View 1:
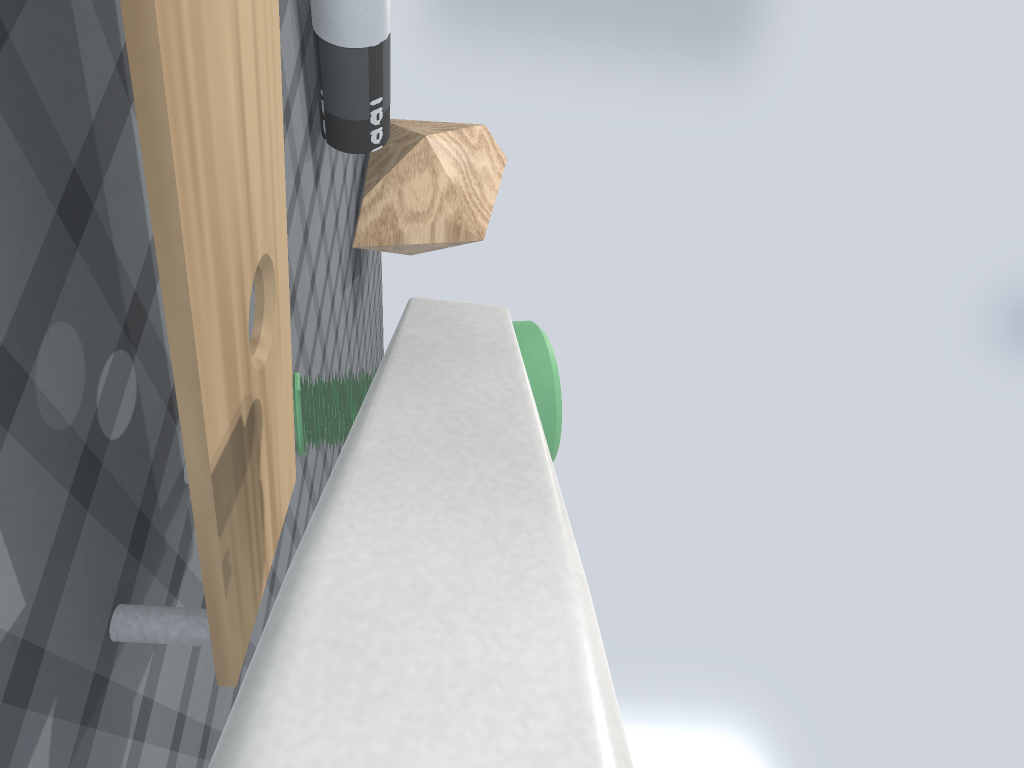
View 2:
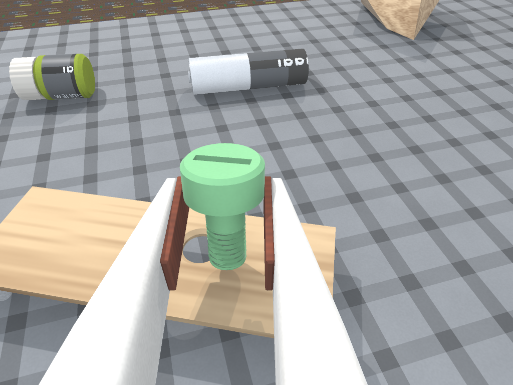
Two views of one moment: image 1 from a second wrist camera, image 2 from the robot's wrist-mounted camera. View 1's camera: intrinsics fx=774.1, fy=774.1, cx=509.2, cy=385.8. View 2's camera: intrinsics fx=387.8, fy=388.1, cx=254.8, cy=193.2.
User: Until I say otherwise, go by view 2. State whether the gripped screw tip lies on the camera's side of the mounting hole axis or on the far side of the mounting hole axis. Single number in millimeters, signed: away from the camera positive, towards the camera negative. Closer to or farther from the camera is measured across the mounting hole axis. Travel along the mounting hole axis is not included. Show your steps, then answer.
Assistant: View 2: tip at (227, 258), mounting hole at (200, 245)
View 1: tip at (295, 414), mounting hole at (263, 311)
Let g be the gap along the axis, d the offset away from view 2's camera, and s the offset to the right in view 2
s ≈ 8.4 mm
In view 2 it looks -5.3 mm out along the axis: 0.62 g + 0.78 d - 0.04 s = -5.3
In view 1 it looks 5.2 mm out along the axis: 0.98 g + 0.13 d + 0.17 s = 5.2
Solving: g = 5.2 mm, d = -10.5 mm
Answer: -10.5
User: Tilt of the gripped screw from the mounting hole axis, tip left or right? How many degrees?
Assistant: left, 2°
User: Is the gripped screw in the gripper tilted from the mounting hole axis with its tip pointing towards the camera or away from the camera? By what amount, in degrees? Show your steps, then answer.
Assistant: If it were straight, the gripped screw would be seen about 36° from end-on
It's seen about 48° from end-on
Its tail end leans 48 - 36 = 12° away from the camera, so its tip points towards the camera
Answer: towards, 12°
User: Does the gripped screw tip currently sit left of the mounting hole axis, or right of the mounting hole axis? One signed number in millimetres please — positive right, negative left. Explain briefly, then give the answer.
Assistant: Tip at (227, 258), mounting hole at (200, 245)
Gap along the axis ≈ 5.3 mm
Pushed straight in, it lands at (228, 267)
Its miss has a component of 25.2 px right
Scale that way ≈ 3.02 px/mm
Offset = 25.2 / 3.02 = 8.3 mm
Answer: 8.3
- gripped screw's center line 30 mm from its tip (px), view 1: (507, 399)
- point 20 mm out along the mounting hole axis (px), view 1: (411, 325)
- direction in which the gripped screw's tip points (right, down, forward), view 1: [-0.97, 0.06, -0.24]
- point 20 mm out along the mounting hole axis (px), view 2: (193, 205)
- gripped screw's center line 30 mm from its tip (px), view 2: (223, 175)
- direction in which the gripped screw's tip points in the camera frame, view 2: [0.00, 0.84, 0.54]
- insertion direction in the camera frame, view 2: [0.00, 0.71, 0.70]
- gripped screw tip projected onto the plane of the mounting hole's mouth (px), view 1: (255, 411)
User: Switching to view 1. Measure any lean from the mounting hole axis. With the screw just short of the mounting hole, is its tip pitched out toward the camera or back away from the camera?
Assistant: Out toward the camera
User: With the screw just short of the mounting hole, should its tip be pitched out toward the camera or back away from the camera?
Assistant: Back away from the camera
